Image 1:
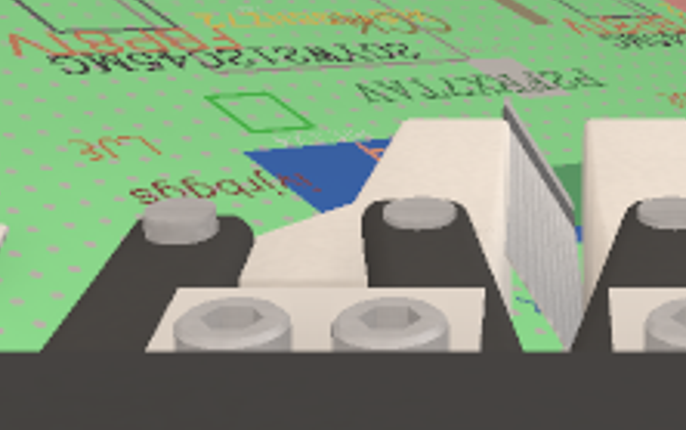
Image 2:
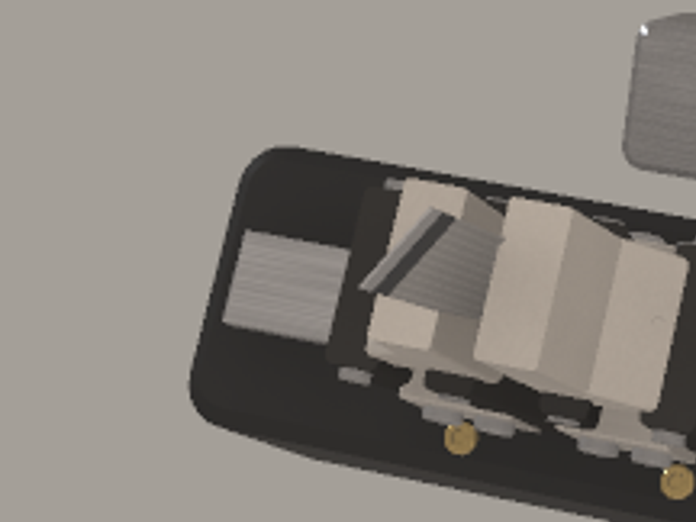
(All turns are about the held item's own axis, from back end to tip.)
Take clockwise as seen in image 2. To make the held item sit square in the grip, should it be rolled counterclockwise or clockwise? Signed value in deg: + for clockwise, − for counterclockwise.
-31

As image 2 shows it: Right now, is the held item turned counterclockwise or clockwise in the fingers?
clockwise

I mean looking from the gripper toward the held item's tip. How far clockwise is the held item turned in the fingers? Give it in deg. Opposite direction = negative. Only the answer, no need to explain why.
-31

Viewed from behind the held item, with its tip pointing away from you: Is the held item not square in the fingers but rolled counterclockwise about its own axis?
yes
